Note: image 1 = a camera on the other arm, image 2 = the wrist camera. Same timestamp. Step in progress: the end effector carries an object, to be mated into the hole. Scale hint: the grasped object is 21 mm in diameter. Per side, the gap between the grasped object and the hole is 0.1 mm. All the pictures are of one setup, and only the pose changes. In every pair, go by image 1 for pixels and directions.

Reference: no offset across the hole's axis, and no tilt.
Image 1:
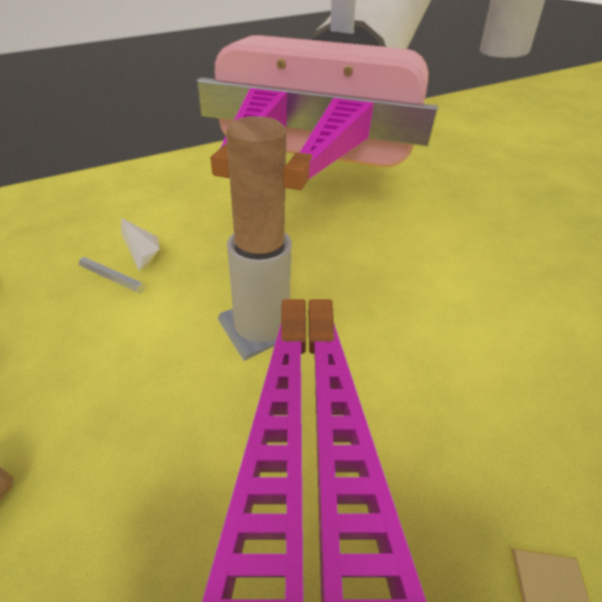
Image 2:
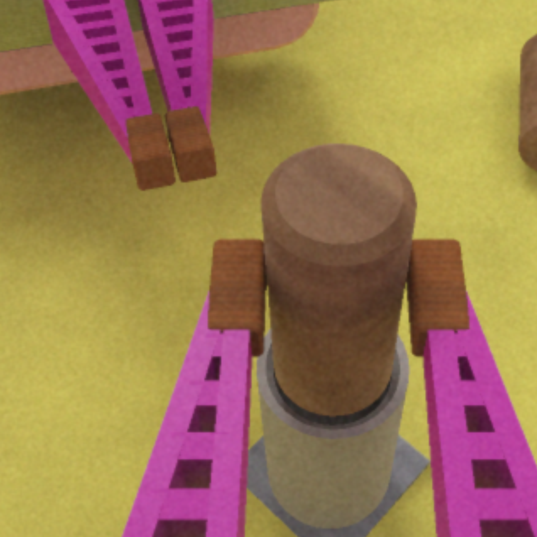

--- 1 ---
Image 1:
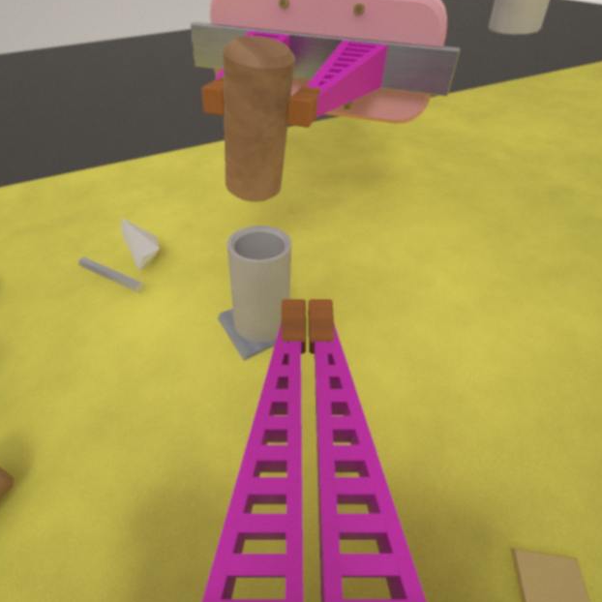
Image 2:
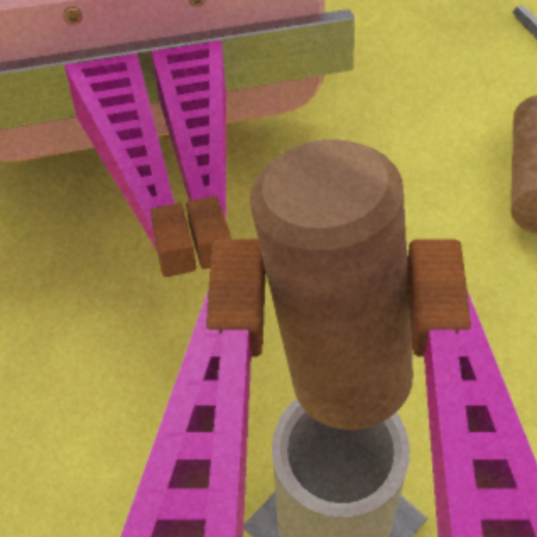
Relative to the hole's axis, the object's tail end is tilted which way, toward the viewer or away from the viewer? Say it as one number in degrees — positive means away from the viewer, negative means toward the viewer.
-9
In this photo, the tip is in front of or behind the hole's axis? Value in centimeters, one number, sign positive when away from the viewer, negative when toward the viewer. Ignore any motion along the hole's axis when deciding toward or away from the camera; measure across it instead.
-0.1
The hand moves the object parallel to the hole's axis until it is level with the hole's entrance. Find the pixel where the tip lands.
(255, 244)
